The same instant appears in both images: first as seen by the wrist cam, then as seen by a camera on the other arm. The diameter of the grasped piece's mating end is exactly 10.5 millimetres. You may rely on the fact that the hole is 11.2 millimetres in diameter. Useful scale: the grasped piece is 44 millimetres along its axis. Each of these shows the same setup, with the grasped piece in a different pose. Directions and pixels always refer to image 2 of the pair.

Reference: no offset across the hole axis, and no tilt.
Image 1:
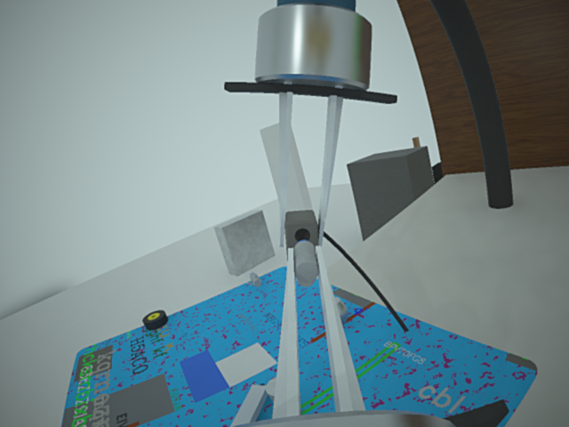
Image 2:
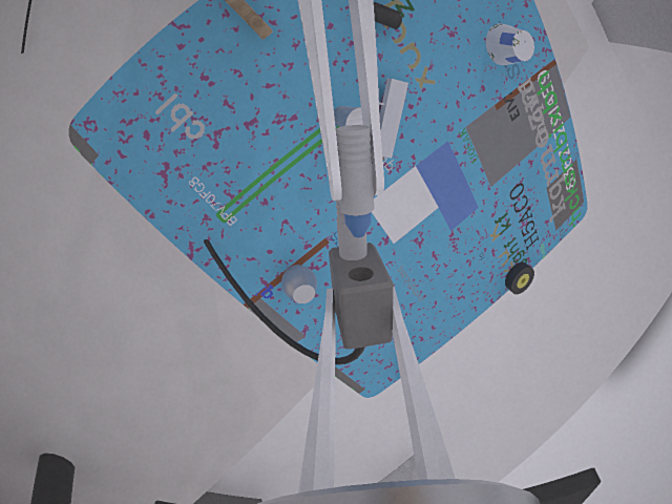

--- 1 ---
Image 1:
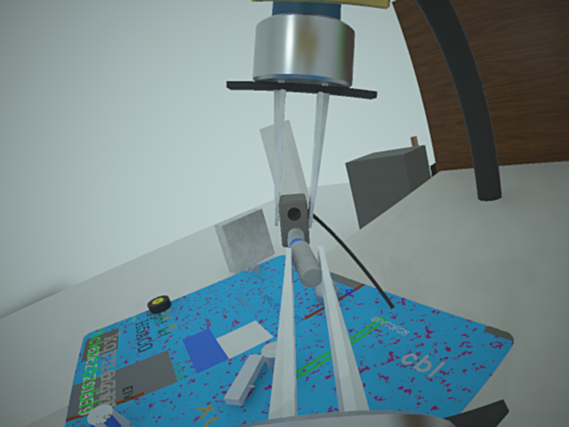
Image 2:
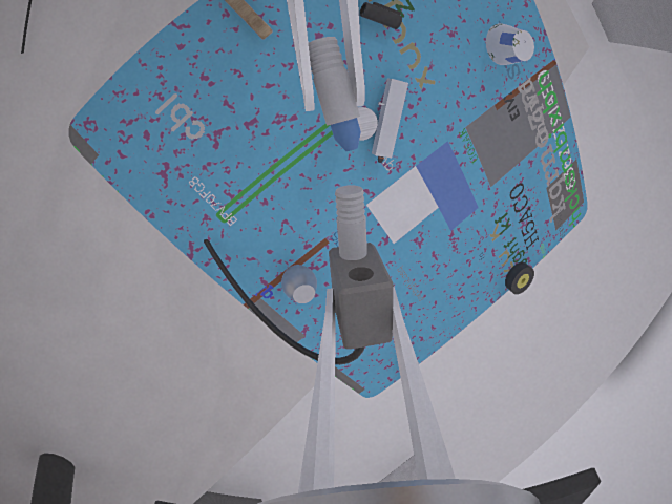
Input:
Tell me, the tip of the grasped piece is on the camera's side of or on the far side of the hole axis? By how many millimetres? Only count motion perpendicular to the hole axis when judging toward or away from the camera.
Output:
5.4 mm to the far side
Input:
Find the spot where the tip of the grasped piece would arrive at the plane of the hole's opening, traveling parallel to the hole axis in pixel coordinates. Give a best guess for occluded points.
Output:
(358, 267)
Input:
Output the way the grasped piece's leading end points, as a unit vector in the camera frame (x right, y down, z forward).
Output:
[0.27, 0.89, 0.36]

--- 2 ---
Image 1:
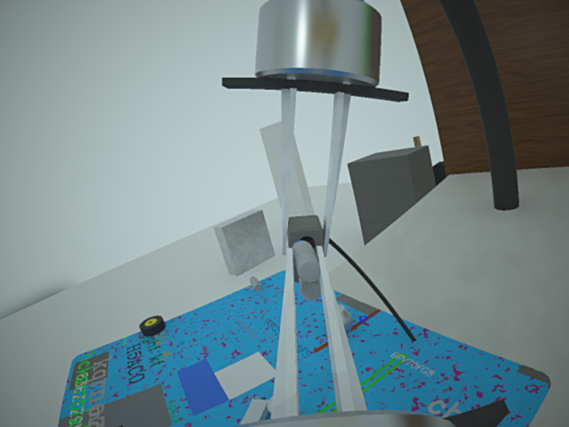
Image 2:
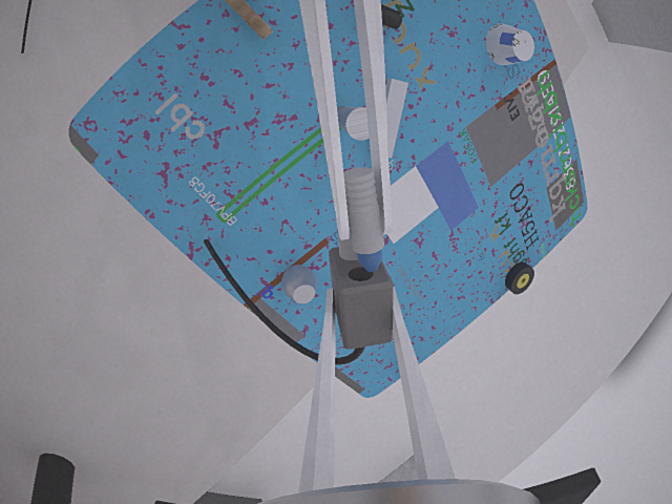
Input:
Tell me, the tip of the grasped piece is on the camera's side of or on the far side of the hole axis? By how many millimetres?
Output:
0.4 mm to the far side
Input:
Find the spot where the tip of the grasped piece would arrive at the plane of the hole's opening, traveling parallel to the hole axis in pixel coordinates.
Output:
(372, 272)
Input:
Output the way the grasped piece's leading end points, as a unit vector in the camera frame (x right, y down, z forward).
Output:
[0.18, 0.85, 0.50]
